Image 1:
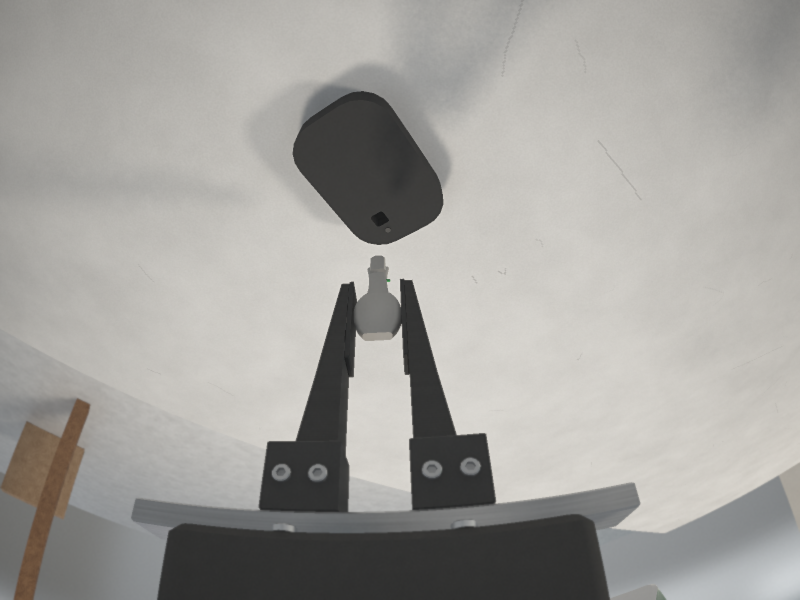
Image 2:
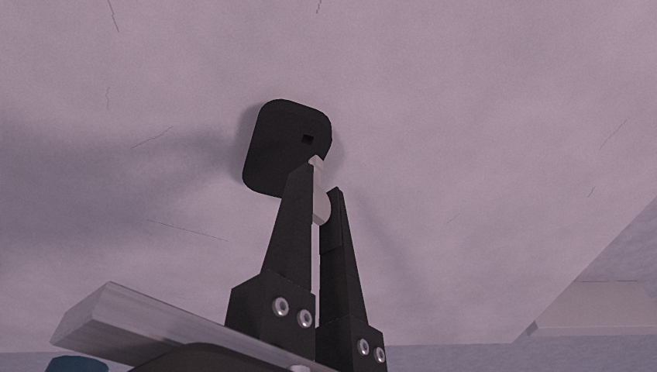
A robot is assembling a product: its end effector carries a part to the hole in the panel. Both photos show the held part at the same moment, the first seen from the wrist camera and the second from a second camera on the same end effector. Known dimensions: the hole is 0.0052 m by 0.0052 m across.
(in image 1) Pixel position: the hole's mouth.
x=379, y=219
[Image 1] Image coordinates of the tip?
x=378, y=258
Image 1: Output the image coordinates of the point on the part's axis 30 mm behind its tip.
x=377, y=325
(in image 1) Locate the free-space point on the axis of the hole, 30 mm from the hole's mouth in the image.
x=379, y=274
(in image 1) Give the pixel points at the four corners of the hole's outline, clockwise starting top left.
x=369, y=217, x=382, y=210, x=389, y=220, x=377, y=227
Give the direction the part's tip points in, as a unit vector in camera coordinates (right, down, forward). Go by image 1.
[-0.03, -0.70, 0.72]
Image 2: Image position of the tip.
x=315, y=158
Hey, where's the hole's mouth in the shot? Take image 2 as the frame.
x=307, y=139
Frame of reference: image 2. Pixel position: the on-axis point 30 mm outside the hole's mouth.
x=305, y=183
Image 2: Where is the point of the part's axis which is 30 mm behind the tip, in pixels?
x=315, y=209
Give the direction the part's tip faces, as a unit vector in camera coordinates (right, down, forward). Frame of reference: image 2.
[-0.03, -0.70, 0.72]
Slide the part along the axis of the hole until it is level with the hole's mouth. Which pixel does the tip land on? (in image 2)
x=316, y=135
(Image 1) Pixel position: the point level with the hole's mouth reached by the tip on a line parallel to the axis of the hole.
x=378, y=230
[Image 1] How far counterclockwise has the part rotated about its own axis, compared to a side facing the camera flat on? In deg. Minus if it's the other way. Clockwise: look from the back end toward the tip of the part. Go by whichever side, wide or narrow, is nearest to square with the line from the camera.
5
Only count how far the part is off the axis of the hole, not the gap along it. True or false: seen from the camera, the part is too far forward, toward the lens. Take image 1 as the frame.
False
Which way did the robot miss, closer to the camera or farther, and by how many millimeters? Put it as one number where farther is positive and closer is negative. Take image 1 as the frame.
+4.8 mm
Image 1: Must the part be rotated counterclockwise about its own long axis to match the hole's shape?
yes
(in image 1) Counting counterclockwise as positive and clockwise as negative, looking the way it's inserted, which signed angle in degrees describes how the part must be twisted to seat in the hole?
29°
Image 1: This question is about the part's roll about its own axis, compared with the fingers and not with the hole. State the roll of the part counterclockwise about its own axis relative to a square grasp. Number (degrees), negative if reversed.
0
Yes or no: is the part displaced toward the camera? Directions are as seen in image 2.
Yes
